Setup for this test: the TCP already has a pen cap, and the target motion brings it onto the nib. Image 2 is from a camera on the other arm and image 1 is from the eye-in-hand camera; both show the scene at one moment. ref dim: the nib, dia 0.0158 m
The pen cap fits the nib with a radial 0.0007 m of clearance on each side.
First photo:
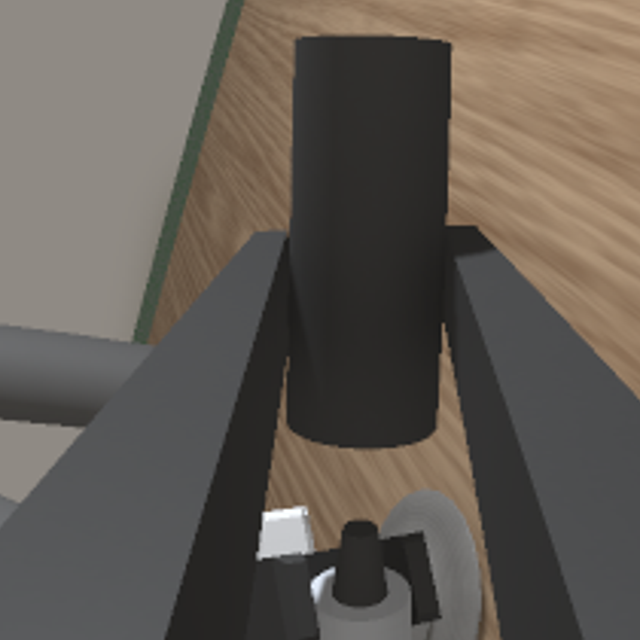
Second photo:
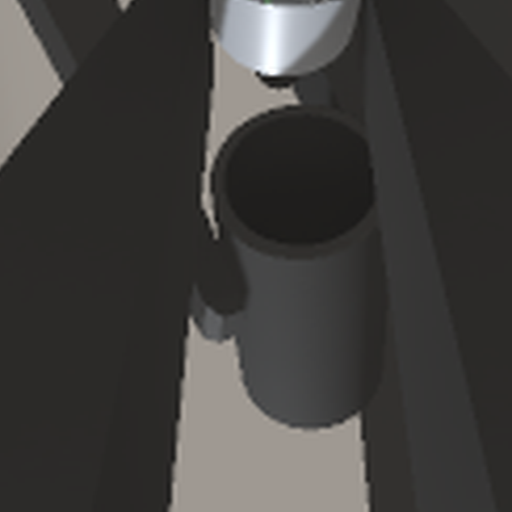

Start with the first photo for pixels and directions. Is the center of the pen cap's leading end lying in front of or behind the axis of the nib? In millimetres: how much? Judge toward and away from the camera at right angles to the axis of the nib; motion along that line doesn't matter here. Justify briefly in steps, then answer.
The first photo: leading end at (361, 424), nib at (360, 528)
The second photo: leading end at (301, 177), nib at (278, 70)
Let g be the gap along the axis, d the offset away from the first photo's camera, and s the offset to the right in the first photo
s ≈ 0.2 mm
In the first photo it looks 14.2 mm out along the axis: 0.85 g + 0.52 d = 14.2
In the second photo it looks 3.5 mm across the axis (right is positive): 0.45 d + 0.89 s = 3.5
Solving: g = 12.2 mm, d = 7.4 mm
Final answer: Behind, 7.4 mm

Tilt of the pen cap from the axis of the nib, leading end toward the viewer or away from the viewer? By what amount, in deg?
Toward, 7 degrees

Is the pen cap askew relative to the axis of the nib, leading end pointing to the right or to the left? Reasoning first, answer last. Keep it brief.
Leading end at (361, 424)
50 mm back along its center line: (372, 53)
If it were straight, that would be at (358, 52)
The difference has a component of 14.7 px to the right
At about 7.85 px/mm, that's 14.7 / 7.85 = 1.9 mm
Its tail end leans asin(1.9 / 50) = 2° that way, so its leading end points to the left
Final answer: Left
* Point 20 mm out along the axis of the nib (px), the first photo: (360, 393)
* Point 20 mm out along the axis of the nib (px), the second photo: (272, 156)
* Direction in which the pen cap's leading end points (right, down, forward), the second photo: [-0.06, -0.68, -0.73]
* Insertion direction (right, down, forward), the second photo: [0.02, -0.61, -0.79]
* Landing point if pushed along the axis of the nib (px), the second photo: (308, 125)
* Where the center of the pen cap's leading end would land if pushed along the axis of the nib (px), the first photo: (361, 501)
